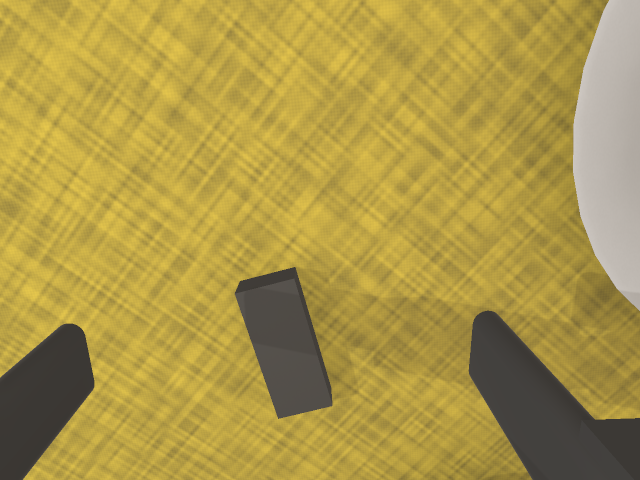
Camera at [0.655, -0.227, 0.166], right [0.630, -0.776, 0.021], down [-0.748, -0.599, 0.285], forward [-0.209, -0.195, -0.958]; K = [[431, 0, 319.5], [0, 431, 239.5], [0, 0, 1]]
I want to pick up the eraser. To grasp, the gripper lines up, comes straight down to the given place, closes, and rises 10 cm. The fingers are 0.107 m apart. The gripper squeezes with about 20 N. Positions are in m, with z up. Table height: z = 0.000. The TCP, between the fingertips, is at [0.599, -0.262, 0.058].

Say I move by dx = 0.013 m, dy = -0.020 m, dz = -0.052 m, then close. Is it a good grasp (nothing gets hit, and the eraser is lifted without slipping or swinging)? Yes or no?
Yes

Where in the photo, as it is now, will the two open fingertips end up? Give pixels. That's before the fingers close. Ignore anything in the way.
[215, 292] and [483, 284]

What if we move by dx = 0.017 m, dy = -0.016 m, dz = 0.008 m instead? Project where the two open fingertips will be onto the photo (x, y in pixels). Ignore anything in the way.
[161, 365] and [569, 352]

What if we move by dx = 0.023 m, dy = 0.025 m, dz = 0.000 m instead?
[49, 243] and [463, 231]

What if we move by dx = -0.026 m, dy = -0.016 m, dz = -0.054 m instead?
[155, 352] and [409, 344]

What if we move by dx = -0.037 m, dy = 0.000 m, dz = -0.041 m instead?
[91, 368] and [366, 359]
